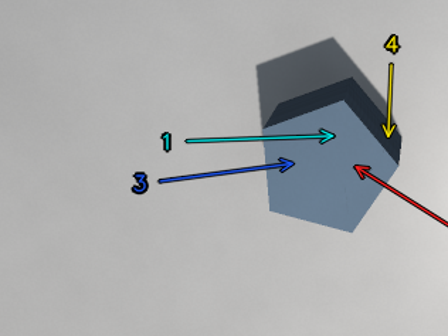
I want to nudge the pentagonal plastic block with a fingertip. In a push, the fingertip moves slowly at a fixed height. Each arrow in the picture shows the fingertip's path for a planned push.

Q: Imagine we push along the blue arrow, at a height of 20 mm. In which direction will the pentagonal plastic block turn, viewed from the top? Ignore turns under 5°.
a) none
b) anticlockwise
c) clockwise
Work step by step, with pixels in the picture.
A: The push goes from (159, 181) to (292, 163).
In the picture, it goes mostly right.
The center of mass is at (330, 153). Projected to the push's height, it's at (328, 159).
The push's line passes through the center of mass.
Pushing right, through the center of mass, slides it with almost no turn.
Answer: a
